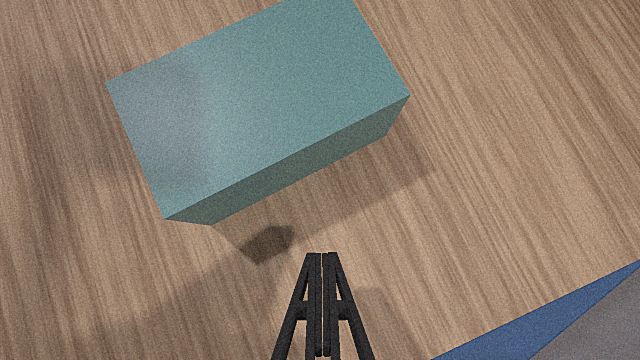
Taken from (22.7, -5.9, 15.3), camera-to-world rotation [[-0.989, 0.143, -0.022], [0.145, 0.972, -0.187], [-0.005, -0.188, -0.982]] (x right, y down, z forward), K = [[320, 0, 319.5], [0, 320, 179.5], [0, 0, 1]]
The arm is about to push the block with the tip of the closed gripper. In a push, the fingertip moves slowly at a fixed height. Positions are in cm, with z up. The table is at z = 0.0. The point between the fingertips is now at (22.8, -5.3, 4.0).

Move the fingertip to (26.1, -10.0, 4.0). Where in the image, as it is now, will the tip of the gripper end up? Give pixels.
(215, 142)

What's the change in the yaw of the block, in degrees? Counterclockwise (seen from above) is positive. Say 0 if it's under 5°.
-21

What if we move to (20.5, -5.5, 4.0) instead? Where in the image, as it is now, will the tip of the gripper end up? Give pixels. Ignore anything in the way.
(384, 242)

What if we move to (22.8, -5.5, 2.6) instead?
(321, 251)

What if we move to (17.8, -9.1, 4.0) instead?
(437, 133)

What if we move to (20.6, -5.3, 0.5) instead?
(369, 246)

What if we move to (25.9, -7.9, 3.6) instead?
(228, 198)

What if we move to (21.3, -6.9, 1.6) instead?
(348, 213)
